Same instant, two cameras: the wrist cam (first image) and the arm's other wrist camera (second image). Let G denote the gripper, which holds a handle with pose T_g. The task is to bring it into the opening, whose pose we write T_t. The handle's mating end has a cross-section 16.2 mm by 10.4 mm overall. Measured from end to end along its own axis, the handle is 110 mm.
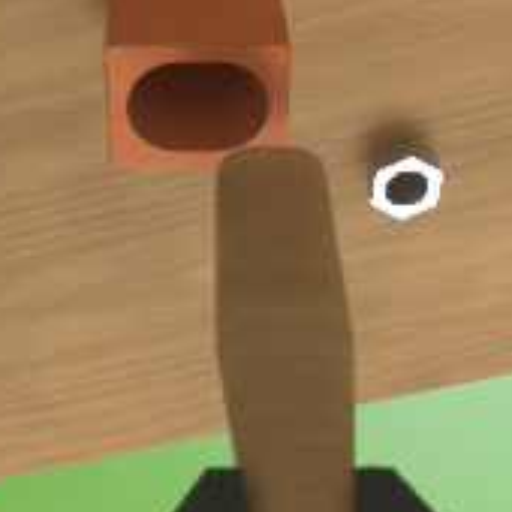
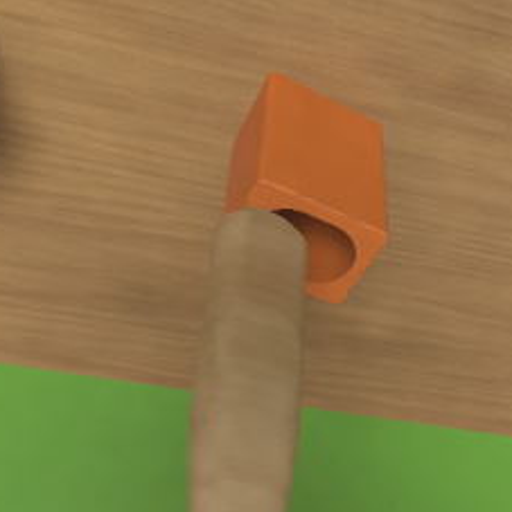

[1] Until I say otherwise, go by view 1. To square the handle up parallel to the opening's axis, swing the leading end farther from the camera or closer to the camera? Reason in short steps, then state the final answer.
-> Leading end at [269, 164]
50 mm back along its center line: [289, 393]
If it were straight, that would be at [303, 416]
The difference has a component of 23.2 px closer to the camera
At about 6.2 px/mm, that's 23.2 / 6.2 = 3.7 mm
Its back end leans asin(3.7 / 50) = 4° that way, so its leading end points farther from the camera
=> Closer
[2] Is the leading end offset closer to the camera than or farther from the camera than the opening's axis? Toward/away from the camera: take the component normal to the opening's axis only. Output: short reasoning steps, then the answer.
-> View 1: leading end at [269, 164], opening at [198, 108]
View 2: leading end at [263, 223], opening at [302, 247]
Let g be the gap along the axis, d the offset away from view 1's camera, and s the offset to the right in view 1
s ≈ 9.7 mm
In view 1 it looks 8.8 mm out along the axis: 0.52 g + 0.85 d - 0.05 s = 8.8
In view 2 it looks -3.7 mm out along the axis: 0.64 g - 0.73 d - 0.24 s = -3.7
Solving: g = 6.1 mm, d = 7.2 mm
=> Farther
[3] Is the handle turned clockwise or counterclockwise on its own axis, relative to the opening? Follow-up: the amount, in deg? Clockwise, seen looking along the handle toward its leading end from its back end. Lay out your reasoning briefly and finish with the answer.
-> Across its leading end, its midline runs from [236, 164] to [302, 164]
Matched to the opening, that would run from [236, 164] to [302, 164]
So it's rolled about 0°
=> 0 degrees
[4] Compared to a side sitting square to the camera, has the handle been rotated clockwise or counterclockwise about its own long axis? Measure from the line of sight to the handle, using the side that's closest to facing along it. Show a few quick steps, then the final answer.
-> Across its leading end, its midline runs from [236, 164] to [302, 164]
Square to the camera, that would run from [236, 167] to [302, 161]
So it's rolled about 6° clockwise
=> Clockwise
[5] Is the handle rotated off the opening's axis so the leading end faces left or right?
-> Right
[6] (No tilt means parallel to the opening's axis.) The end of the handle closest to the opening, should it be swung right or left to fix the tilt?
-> It should be swung left.
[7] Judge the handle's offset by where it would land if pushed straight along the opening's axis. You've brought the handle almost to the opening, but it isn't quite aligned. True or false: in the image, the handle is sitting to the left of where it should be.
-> False
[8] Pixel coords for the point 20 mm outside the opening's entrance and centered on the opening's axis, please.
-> [201, 186]
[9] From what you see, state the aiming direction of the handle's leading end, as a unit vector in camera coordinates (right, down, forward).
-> [-0.03, -0.56, 0.83]
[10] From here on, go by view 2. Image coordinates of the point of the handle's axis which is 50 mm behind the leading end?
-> [241, 472]
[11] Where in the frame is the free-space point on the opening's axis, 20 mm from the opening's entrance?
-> [298, 322]
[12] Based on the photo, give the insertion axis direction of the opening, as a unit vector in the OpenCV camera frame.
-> [-0.05, -0.75, 0.66]
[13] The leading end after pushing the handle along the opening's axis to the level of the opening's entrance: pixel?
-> [265, 202]
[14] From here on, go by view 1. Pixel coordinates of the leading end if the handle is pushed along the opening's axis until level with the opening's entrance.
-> [266, 142]
